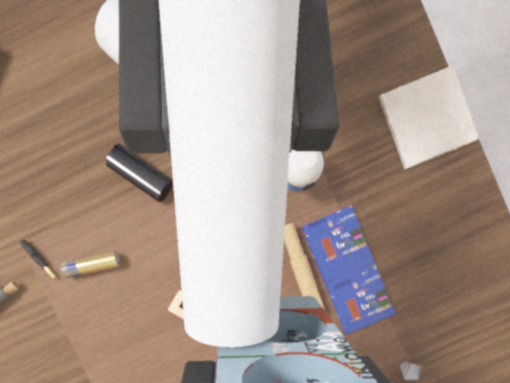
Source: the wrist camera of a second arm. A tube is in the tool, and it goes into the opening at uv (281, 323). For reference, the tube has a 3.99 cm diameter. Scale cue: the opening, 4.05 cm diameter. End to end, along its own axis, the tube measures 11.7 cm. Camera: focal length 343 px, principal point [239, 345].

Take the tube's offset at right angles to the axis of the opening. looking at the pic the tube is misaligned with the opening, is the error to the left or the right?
to the left

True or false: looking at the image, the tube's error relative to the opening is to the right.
False

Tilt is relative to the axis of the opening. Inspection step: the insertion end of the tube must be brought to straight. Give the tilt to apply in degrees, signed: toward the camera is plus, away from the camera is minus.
2.3°

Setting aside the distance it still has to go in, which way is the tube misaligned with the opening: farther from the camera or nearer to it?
Nearer

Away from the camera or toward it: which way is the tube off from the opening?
toward
